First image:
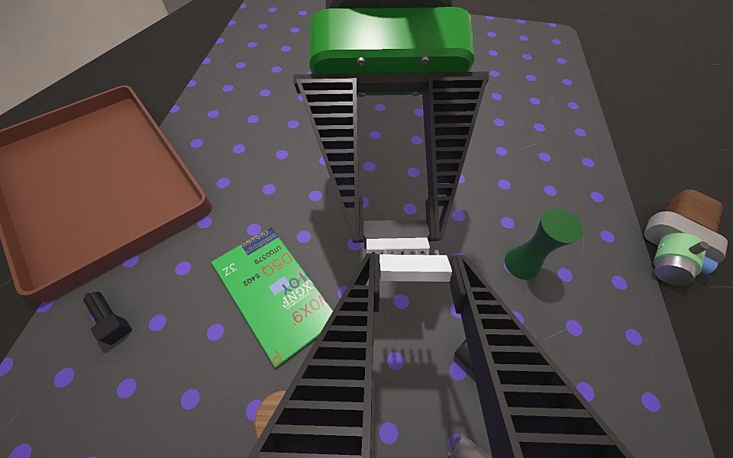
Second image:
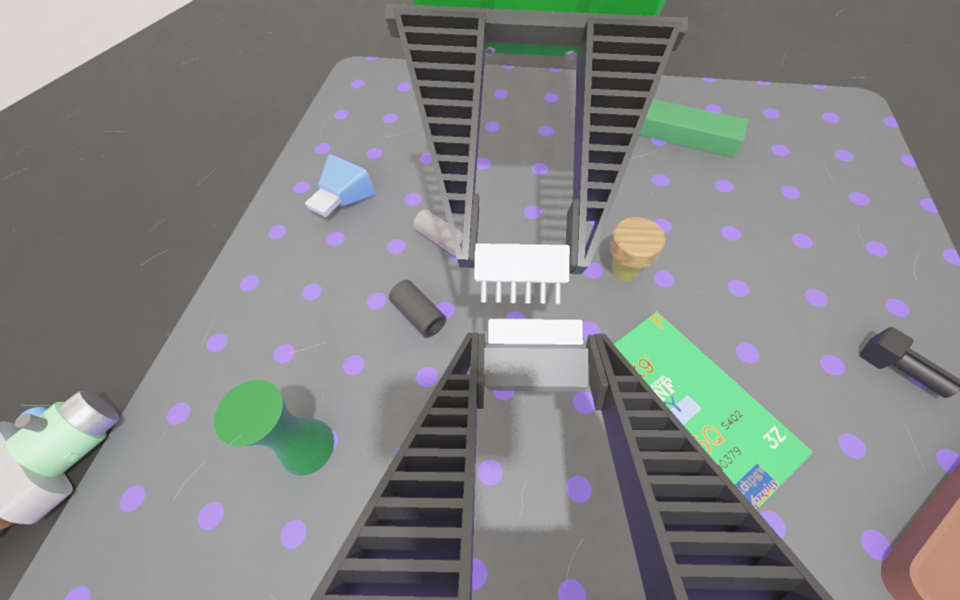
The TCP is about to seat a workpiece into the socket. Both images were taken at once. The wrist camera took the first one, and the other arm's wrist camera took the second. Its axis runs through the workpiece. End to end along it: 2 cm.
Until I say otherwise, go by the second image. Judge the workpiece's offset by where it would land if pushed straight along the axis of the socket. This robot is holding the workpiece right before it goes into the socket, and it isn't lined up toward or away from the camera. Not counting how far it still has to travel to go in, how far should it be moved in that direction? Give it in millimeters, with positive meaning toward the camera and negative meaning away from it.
-7 mm

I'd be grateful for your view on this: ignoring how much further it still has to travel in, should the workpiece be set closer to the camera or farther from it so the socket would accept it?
farther

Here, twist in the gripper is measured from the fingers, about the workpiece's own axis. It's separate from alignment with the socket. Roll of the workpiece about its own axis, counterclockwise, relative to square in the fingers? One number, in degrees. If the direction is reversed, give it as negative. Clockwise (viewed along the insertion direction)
-1

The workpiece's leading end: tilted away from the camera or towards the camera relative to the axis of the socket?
Away

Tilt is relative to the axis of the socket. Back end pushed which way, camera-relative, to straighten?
Away from the camera.
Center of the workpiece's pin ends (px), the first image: [410, 251]
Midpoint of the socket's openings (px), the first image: [398, 253]
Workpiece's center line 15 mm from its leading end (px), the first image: [414, 269]
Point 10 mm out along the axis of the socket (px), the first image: [400, 266]
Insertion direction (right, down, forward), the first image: [-0.02, -0.60, 0.80]
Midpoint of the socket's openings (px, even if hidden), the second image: [534, 320]
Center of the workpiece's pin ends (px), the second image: [520, 302]
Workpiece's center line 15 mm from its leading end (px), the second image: [521, 259]
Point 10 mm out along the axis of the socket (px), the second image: [534, 292]
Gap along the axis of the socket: 5 mm
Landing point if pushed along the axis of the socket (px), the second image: [520, 318]
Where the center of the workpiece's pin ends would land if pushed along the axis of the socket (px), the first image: [409, 244]
